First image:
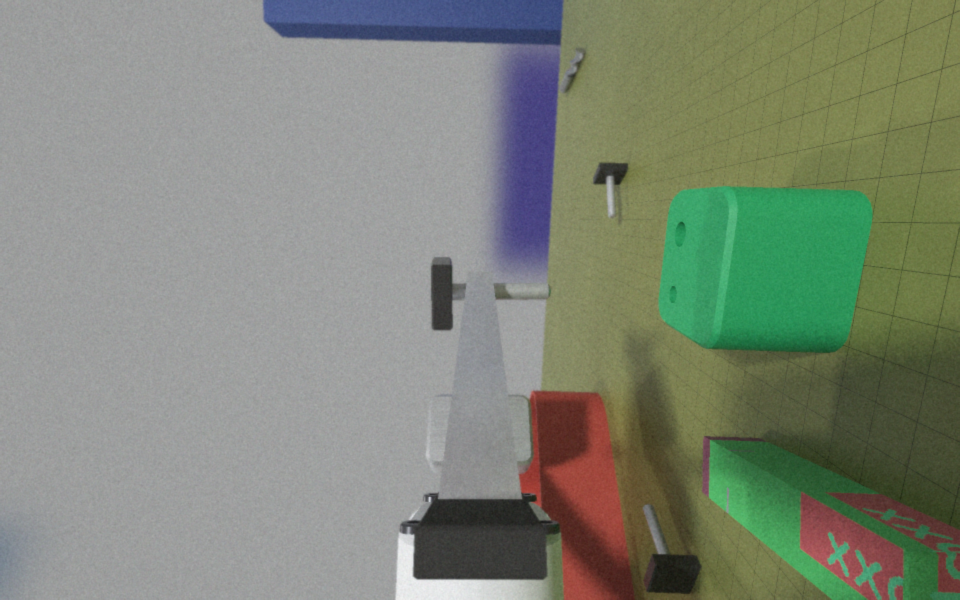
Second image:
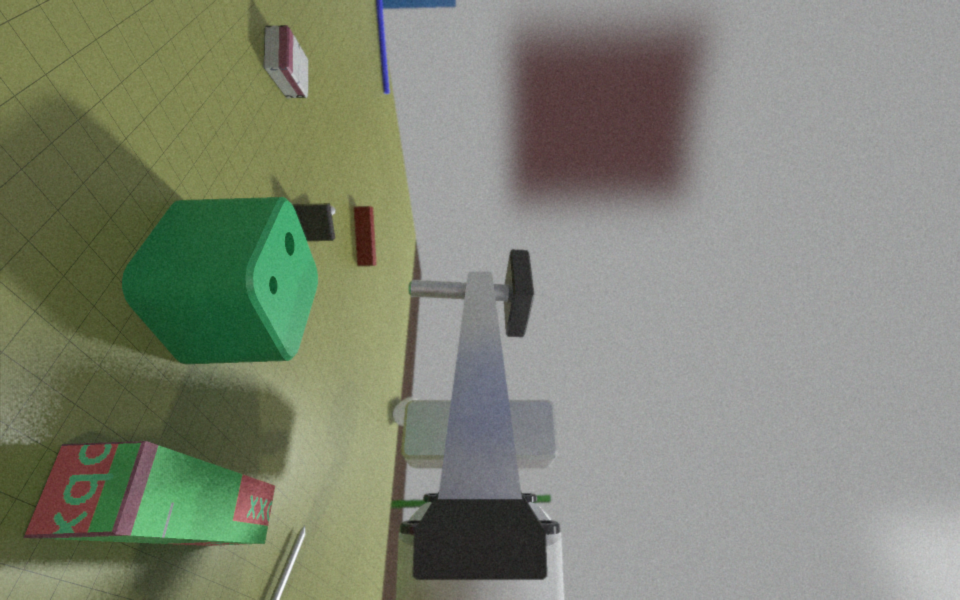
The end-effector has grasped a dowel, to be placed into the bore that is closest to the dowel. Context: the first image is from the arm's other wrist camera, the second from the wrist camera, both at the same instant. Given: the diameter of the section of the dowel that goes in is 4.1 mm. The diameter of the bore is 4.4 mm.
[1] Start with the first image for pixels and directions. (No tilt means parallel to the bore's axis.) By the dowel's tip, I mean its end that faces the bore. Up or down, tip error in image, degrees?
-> Up 2°
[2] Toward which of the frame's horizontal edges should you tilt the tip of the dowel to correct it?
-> Toward the bottom edge
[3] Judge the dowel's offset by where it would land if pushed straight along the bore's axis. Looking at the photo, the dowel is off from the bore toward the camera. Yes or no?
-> Yes
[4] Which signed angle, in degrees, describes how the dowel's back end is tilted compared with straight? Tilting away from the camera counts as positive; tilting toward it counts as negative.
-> -5°
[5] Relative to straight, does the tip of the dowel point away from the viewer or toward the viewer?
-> away
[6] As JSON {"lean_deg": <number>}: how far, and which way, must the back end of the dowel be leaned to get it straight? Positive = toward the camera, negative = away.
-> {"lean_deg": -5}
